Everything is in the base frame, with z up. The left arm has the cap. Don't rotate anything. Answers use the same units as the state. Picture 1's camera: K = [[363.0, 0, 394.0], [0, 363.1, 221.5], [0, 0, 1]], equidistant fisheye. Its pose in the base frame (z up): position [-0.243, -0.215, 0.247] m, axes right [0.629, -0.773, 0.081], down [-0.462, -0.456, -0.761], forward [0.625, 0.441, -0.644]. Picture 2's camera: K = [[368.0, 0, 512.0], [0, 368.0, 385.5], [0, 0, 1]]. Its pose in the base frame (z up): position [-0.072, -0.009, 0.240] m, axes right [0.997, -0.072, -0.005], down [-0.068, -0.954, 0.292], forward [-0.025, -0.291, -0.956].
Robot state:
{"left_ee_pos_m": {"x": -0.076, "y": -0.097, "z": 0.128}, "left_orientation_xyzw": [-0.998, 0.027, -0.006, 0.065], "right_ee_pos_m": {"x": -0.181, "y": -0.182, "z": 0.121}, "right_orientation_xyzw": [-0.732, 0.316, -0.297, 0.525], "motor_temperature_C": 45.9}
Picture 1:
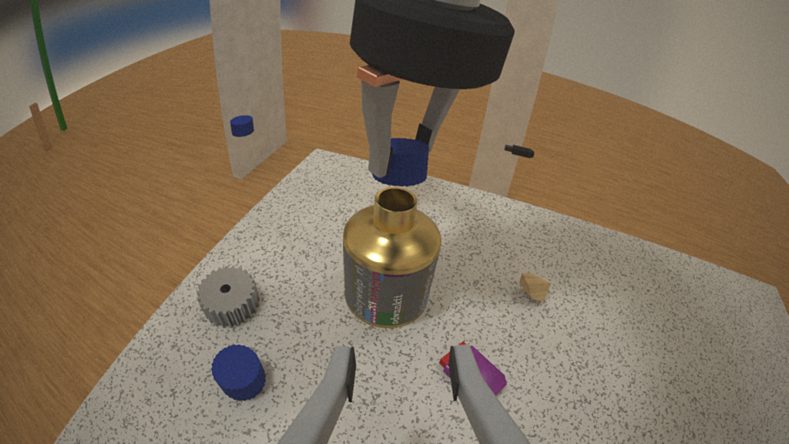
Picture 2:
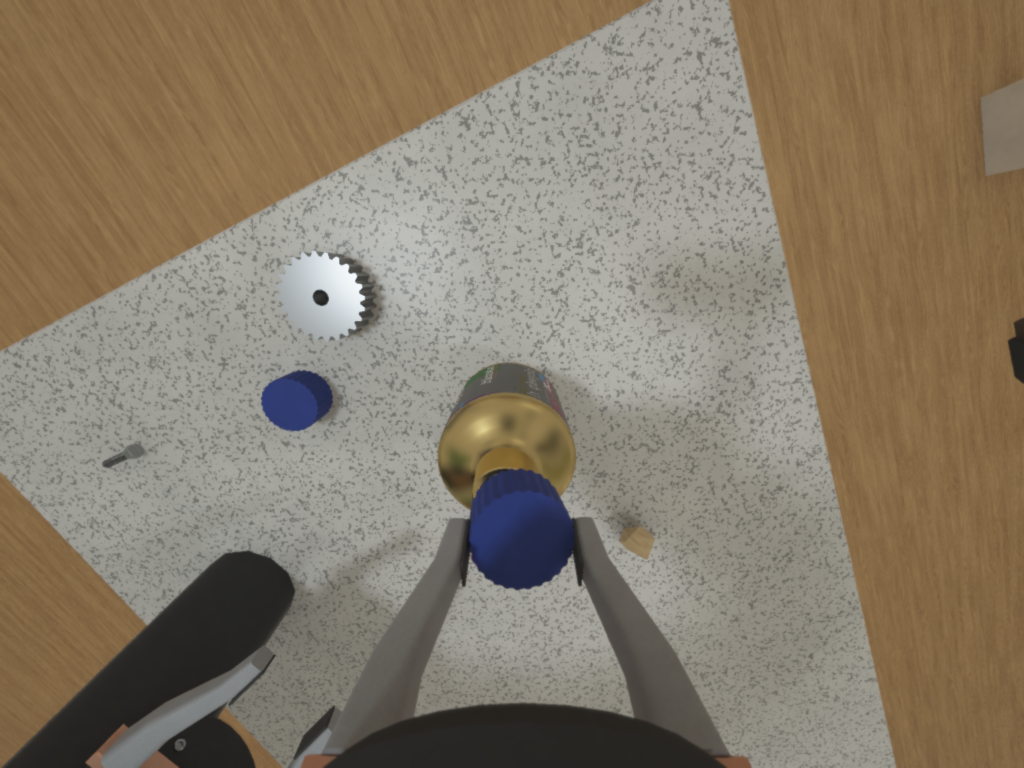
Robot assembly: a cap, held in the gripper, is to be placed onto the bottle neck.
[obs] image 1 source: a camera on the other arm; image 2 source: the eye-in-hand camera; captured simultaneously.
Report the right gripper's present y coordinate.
-0.182

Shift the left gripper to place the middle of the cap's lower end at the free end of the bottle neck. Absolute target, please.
{"x": -0.081, "y": -0.100, "z": 0.113}

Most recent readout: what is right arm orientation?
[-0.732, 0.316, -0.297, 0.525]

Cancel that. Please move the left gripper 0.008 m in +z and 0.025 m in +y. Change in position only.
{"x": 0.000, "y": 0.025, "z": 0.008}
